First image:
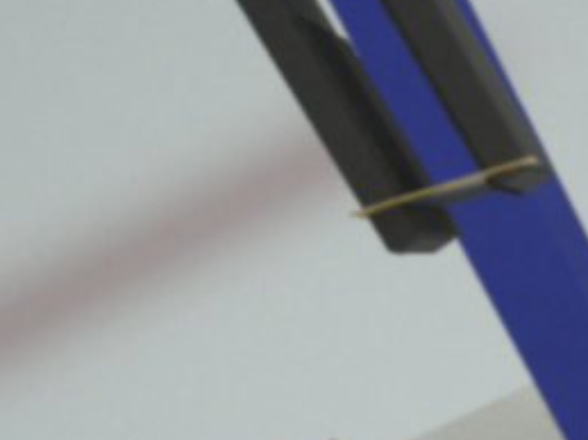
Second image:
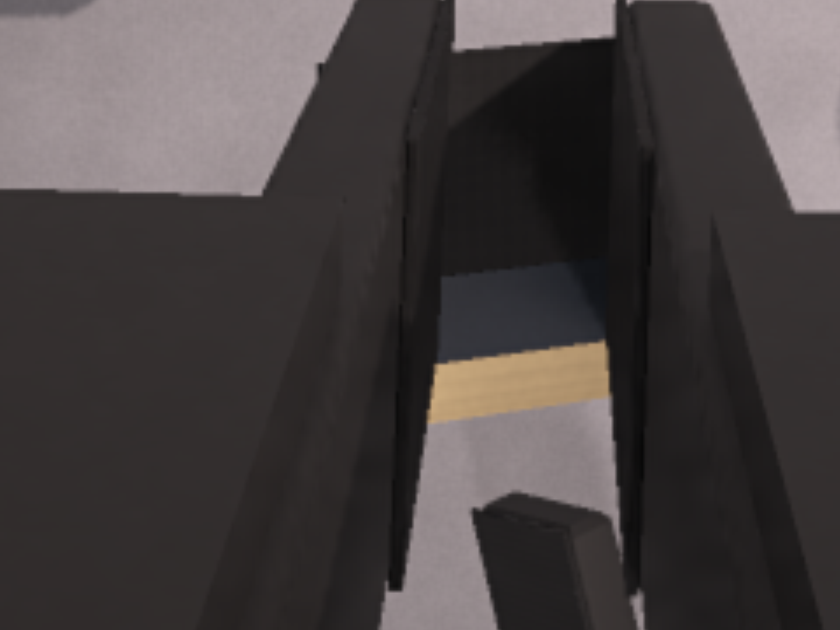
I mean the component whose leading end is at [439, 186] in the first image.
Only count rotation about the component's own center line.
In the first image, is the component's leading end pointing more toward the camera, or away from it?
Toward
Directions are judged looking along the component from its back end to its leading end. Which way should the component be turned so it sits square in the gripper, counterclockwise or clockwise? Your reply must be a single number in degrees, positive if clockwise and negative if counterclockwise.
15
